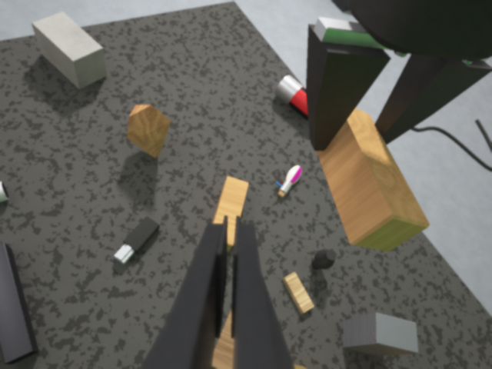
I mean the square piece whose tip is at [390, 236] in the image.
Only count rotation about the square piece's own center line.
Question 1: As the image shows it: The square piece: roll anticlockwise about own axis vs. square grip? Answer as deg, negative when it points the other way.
-16

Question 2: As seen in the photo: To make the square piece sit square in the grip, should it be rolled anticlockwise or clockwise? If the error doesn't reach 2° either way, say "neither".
Anticlockwise

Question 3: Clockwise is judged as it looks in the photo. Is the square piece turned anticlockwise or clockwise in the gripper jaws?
Clockwise

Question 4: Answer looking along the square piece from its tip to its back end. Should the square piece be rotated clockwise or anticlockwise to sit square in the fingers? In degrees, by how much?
Anticlockwise, 16°
